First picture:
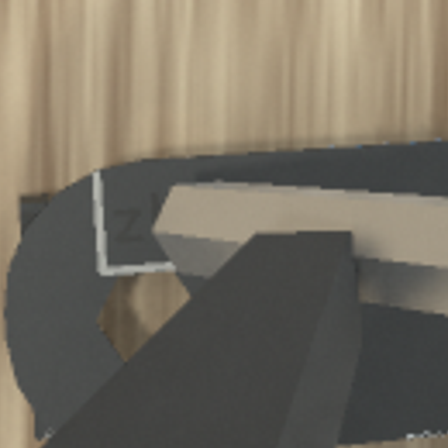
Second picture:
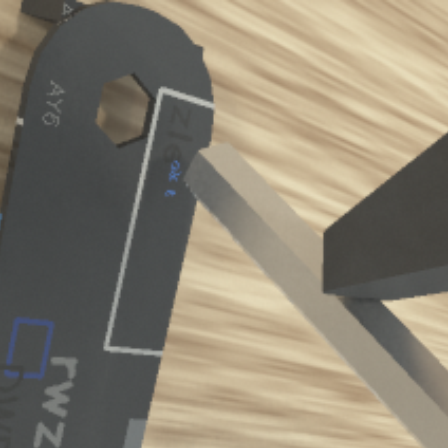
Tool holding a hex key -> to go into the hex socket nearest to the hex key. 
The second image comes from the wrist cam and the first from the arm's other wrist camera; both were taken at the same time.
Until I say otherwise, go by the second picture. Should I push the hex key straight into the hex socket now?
No. Tilt the hex key's back end 21 degrees up in the image, pivoting on its tip. Shift the hex key 4.1 mm up in the image and 9.4 mm towards the camera. Then slide it straight in.
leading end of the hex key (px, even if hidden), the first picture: (195, 226)
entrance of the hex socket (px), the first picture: (149, 317)
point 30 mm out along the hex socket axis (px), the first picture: (173, 371)
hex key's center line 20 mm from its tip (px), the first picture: (302, 238)
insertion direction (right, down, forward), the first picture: [-0.30, -0.08, 0.95]
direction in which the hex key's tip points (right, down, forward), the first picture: [-0.63, -0.03, 0.78]
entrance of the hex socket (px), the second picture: (126, 111)
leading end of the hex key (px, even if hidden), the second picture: (210, 168)
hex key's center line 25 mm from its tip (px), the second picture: (311, 277)
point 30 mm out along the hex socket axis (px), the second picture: (274, 153)
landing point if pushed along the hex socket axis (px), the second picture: (173, 157)
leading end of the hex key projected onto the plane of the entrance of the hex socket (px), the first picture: (188, 217)
